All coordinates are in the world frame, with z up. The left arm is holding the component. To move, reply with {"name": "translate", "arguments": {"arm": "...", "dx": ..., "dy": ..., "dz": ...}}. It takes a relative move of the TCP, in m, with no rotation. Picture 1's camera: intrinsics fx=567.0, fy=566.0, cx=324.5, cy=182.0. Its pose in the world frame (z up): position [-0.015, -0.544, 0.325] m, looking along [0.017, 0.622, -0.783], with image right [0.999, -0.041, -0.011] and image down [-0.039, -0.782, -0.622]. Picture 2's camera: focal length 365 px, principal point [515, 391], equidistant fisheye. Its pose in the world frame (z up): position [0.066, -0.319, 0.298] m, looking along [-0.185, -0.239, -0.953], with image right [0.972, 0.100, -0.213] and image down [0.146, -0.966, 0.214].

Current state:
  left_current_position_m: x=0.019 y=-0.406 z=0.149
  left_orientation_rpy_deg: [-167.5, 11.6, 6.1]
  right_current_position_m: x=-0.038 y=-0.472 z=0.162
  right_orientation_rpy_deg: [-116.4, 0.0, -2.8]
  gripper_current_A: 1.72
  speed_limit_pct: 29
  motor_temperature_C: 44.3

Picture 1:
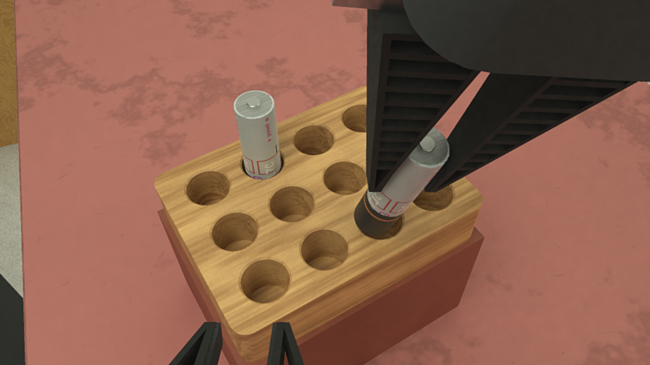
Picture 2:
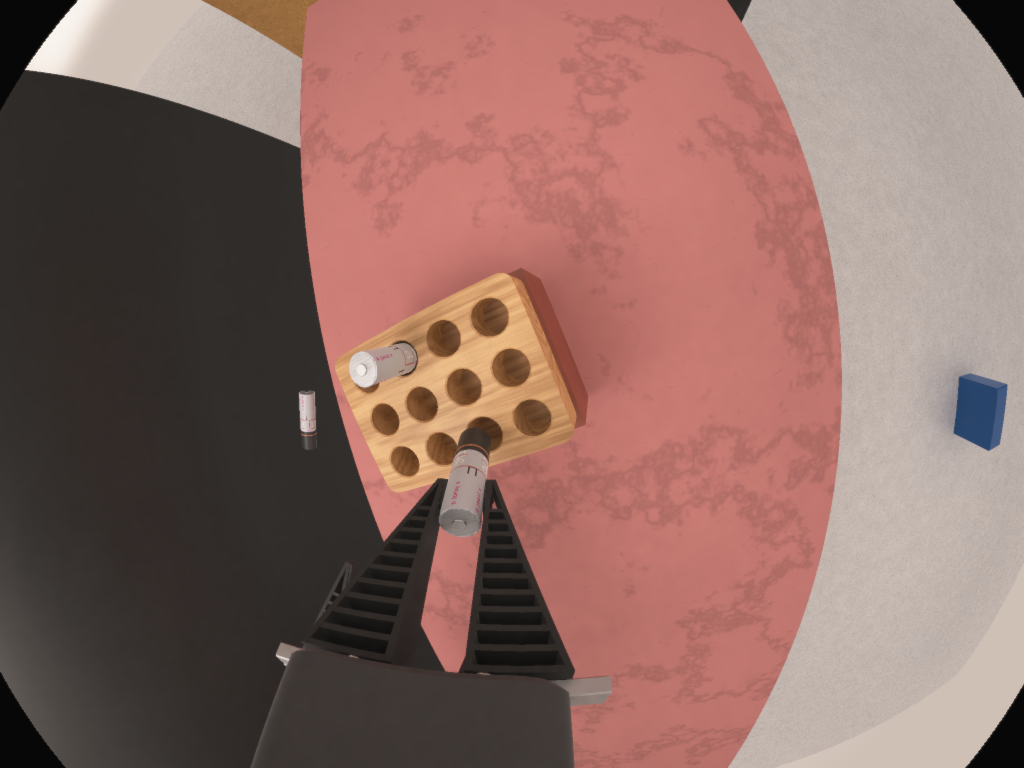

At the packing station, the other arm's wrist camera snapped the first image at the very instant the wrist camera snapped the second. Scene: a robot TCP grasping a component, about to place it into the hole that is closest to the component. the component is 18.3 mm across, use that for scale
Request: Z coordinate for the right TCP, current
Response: 0.162
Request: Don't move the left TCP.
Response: {"name": "translate", "arguments": {"arm": "left", "dx": 0.000, "dy": 0.000, "dz": 0.000}}
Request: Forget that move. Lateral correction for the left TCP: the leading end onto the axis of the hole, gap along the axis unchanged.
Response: {"name": "translate", "arguments": {"arm": "left", "dx": 0.004, "dy": 0.003, "dz": 0.000}}
